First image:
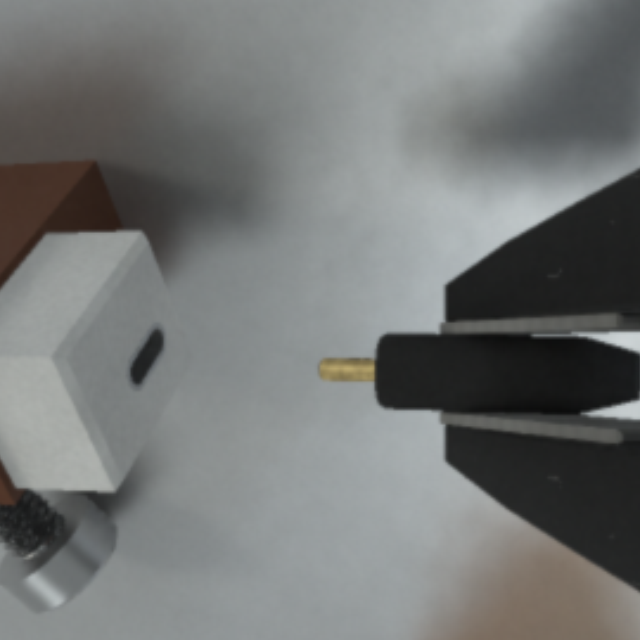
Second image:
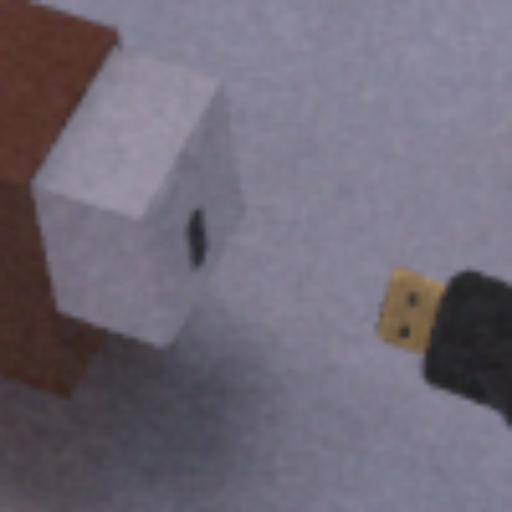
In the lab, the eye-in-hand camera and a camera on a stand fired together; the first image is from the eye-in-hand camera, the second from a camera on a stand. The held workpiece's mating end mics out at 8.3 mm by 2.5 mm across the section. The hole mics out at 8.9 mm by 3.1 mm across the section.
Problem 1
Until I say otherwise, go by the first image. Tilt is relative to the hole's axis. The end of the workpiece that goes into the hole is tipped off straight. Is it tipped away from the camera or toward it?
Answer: toward
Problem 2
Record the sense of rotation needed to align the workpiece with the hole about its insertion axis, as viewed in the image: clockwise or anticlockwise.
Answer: anticlockwise
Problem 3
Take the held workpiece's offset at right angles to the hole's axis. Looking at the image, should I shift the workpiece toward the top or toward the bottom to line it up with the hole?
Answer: Shift it toward the top of the image.
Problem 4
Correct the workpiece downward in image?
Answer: No
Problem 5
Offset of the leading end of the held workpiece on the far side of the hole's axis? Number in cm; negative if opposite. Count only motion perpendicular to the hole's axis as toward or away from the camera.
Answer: -0.04
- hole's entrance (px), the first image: (147, 356)
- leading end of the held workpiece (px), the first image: (330, 369)
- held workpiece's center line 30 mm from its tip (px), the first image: (599, 375)
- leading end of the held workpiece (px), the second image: (386, 302)
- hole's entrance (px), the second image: (196, 238)
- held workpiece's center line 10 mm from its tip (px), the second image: (469, 334)
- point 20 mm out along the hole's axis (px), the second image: (363, 293)
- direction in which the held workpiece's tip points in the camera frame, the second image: [-0.90, -0.29, 0.33]
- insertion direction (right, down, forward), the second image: [-0.91, -0.25, 0.32]
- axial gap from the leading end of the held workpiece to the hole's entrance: 2.32 cm
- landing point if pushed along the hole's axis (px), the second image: (192, 237)
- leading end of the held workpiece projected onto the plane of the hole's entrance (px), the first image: (145, 368)
